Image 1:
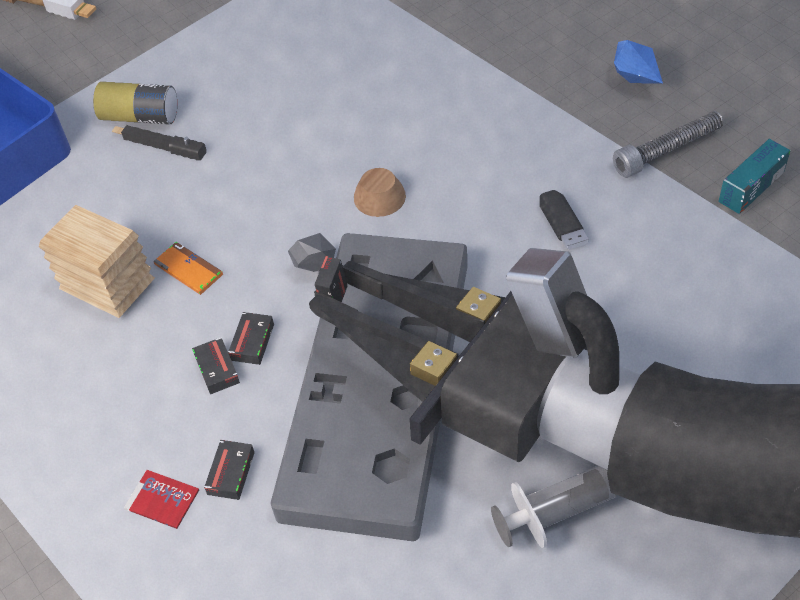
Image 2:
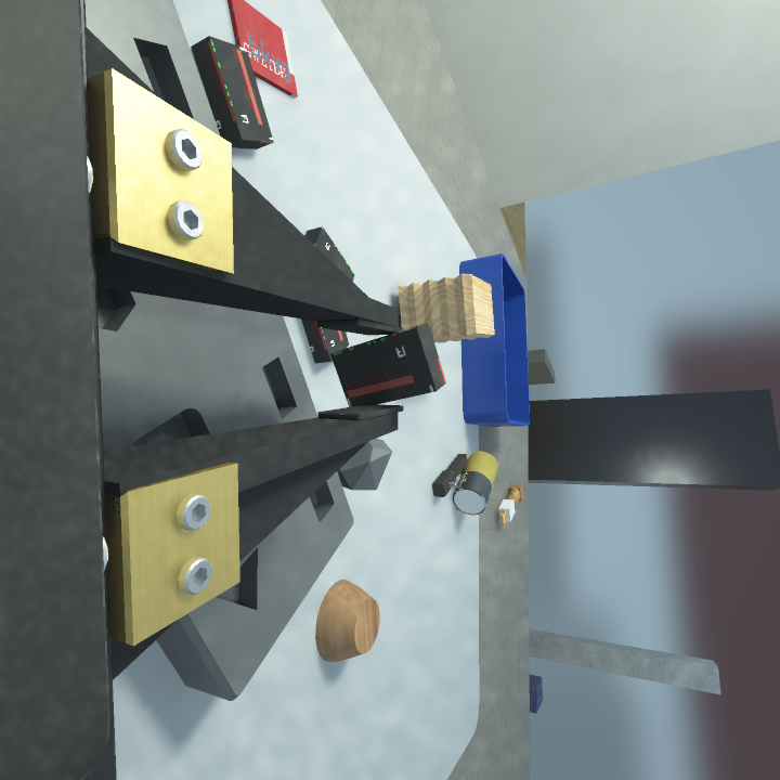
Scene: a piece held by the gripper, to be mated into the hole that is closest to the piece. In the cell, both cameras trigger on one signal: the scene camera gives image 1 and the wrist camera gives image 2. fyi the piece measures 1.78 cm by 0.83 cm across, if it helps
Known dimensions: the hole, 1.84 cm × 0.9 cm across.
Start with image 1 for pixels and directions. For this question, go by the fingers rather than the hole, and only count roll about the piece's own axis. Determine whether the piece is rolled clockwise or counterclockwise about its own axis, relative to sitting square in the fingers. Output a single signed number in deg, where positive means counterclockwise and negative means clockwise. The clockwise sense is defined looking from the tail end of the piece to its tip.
15
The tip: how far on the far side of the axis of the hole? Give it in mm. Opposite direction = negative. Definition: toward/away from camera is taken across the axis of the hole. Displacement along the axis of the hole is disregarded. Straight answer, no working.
0.4
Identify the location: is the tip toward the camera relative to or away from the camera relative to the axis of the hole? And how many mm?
away, 0.4 mm
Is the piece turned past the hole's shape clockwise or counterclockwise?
clockwise
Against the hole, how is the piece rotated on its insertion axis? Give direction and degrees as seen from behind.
Clockwise 9°
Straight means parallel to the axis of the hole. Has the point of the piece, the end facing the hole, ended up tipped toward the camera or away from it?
Away from it
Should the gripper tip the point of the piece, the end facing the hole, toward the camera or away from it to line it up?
Toward the camera
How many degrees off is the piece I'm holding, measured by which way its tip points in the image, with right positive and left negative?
3°
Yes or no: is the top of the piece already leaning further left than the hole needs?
yes
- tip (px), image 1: (335, 298)
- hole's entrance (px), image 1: (343, 325)
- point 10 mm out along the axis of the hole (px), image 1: (341, 314)
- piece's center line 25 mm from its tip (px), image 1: (328, 275)
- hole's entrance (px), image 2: (280, 387)
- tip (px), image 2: (347, 378)
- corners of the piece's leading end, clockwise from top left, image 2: (330, 354), (344, 348), (363, 401), (349, 410)
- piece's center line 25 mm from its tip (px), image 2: (419, 359)
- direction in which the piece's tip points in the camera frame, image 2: [-0.85, 0.19, 0.50]
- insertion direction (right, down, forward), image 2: [-0.90, 0.05, 0.44]
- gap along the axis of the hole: 24.8 mm
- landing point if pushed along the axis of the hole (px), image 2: (283, 384)
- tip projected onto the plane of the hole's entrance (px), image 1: (340, 325)
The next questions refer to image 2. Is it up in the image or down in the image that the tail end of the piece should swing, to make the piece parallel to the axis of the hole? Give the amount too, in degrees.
down, 8°
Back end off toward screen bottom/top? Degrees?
Toward screen top, 8°
